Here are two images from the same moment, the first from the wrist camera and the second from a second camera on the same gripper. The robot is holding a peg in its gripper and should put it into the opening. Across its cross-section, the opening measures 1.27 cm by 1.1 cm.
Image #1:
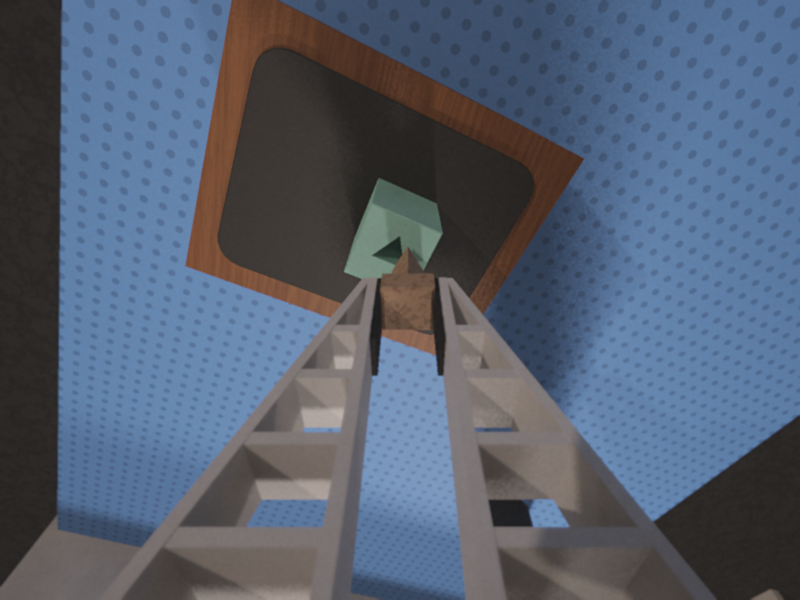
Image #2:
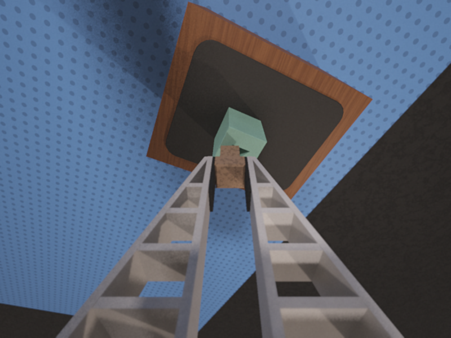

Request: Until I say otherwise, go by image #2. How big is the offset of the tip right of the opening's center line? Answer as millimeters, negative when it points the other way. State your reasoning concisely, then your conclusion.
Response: Tip at (229, 150), opening at (238, 152)
Gap along the axis ≈ 1.7 mm
Pushed straight in, it lands at (229, 148)
Its miss has a component of 8.6 px left
Scale that way ≈ 1.56 px/mm
Offset = 8.6 / 1.56 = 5.5 mm
Answer: -5.5
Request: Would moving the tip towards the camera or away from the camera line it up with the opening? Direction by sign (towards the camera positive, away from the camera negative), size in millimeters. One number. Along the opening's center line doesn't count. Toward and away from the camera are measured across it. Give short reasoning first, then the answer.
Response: Image #2: tip at (229, 150), opening at (238, 152)
Image #1: tip at (407, 262), opening at (391, 253)
Let g be the gap along the axis, d the offset away from image #2's camera, and s the offset to the right in image #2
s ≈ -5.5 mm
In image #2 it looks -1.9 mm out along the axis: 0.52 g + 0.86 d + 0.03 s = -1.9
In image #1 it looks 2.7 mm out along the axis: 0.42 g - 0.9 d + 0.14 s = 2.7
Solving: g = 1.7 mm, d = -3.1 mm
Answer: -3.1
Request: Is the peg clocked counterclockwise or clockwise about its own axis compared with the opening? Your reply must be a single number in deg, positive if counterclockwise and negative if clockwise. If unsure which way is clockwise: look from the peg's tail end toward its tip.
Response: +24
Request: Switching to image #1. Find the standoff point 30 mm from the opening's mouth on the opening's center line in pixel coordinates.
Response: (387, 297)
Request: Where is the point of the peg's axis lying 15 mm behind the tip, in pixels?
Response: (407, 284)
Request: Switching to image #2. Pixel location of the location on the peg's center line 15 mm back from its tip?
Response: (229, 162)
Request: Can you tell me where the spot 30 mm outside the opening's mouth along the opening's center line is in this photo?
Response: (240, 181)
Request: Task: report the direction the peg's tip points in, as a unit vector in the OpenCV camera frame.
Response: [0.00, -0.53, 0.85]
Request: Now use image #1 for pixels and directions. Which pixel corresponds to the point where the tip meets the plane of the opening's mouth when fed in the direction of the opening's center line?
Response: (407, 260)
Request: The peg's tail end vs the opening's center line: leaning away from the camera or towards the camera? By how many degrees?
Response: 2° away
